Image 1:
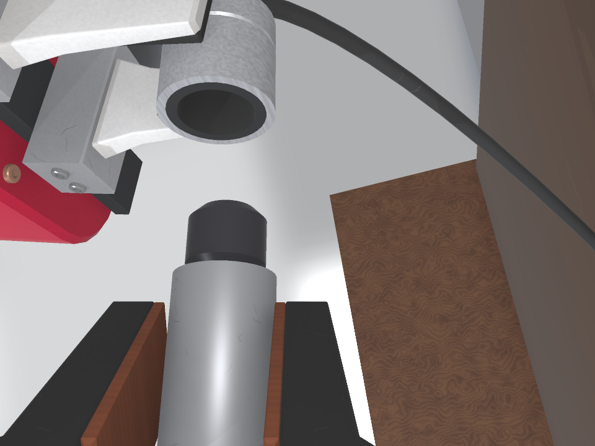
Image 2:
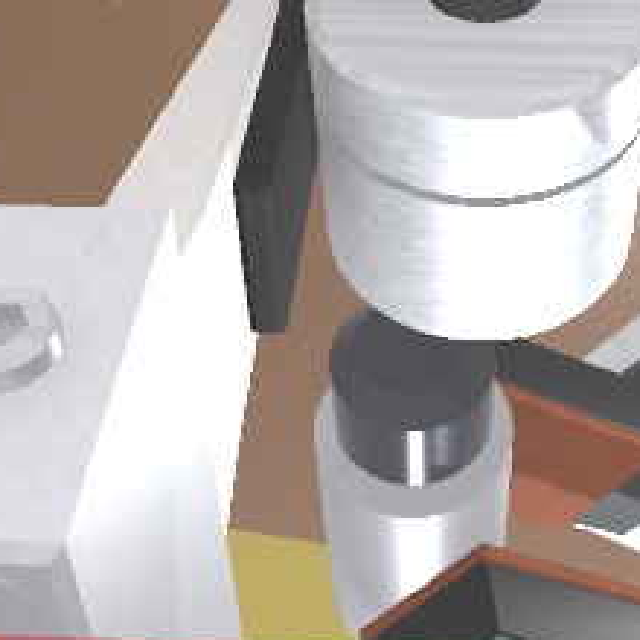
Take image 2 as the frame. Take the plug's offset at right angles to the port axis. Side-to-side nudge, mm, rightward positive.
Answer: 6 mm
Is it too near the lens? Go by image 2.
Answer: No
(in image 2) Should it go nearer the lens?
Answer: Yes
